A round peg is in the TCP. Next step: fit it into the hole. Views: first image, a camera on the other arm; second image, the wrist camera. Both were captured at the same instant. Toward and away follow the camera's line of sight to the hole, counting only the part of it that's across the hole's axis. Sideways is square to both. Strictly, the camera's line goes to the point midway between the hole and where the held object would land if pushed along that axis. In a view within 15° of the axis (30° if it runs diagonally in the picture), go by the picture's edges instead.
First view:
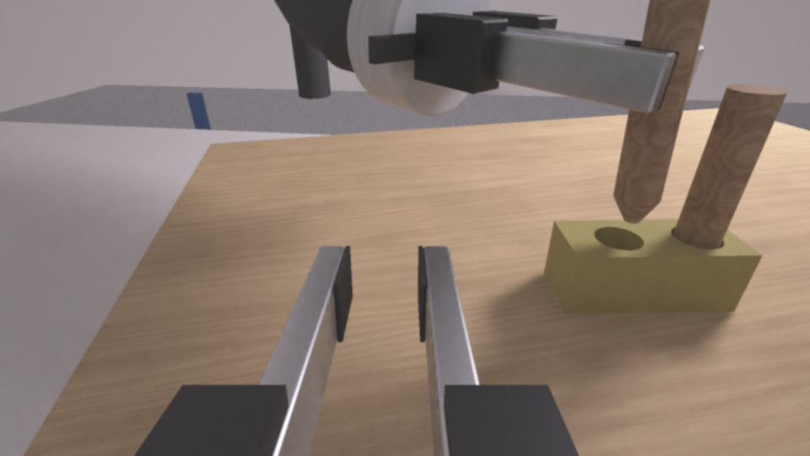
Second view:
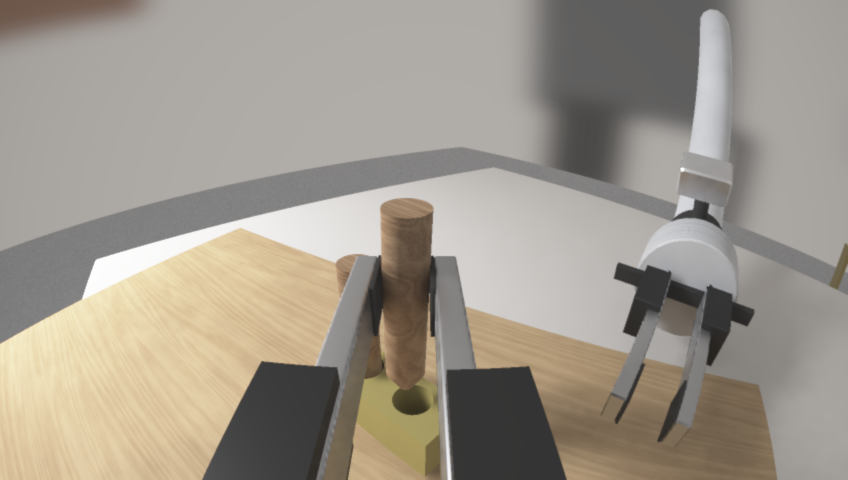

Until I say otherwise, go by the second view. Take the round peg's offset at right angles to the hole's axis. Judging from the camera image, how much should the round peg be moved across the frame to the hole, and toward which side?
3.5 mm toward the right
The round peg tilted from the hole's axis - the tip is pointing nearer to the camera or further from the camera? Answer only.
further
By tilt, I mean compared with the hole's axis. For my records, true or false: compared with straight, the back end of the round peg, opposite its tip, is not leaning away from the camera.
True
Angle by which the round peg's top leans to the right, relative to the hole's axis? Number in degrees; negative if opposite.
+1
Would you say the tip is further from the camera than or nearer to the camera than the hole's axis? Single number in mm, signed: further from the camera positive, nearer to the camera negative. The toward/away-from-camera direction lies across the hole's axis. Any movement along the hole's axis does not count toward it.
+2.4
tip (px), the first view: (631, 220)
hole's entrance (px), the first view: (618, 238)
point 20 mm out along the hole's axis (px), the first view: (629, 200)
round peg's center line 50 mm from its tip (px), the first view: (654, 112)
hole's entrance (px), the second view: (412, 399)
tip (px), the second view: (405, 384)
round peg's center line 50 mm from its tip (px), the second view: (405, 311)
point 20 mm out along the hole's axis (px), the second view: (412, 373)
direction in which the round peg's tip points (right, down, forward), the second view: [-0.03, 0.89, 0.46]
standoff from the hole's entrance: 9.4 mm
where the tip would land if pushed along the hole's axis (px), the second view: (405, 396)
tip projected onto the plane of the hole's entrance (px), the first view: (626, 237)
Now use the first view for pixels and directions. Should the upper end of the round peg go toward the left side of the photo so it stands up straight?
No
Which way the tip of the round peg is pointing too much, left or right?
It points too much to the right.
